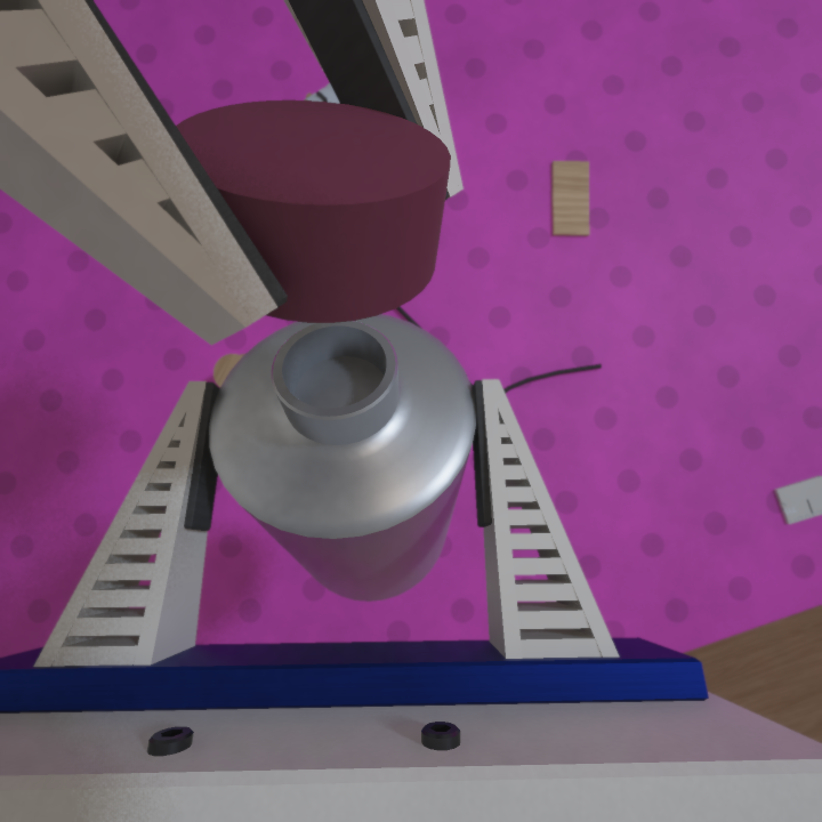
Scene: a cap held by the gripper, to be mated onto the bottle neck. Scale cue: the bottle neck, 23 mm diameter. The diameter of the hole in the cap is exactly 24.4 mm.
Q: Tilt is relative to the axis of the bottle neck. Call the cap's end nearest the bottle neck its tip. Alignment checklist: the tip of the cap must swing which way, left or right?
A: right
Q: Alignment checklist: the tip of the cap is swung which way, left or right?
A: left
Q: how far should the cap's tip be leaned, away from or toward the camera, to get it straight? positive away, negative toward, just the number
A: +7°
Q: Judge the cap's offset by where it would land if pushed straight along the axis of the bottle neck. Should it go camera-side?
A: No.
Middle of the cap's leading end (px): (323, 253)
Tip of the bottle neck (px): (334, 364)
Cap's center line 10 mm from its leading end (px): (317, 163)
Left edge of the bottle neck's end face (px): (273, 376)
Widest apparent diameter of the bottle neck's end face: 123 px
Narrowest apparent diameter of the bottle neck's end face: 95 px
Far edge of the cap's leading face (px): (309, 202)
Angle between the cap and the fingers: 41°
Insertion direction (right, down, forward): [-0.01, 0.52, 0.85]
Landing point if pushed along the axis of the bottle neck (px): (349, 382)
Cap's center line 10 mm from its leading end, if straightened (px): (306, 169)
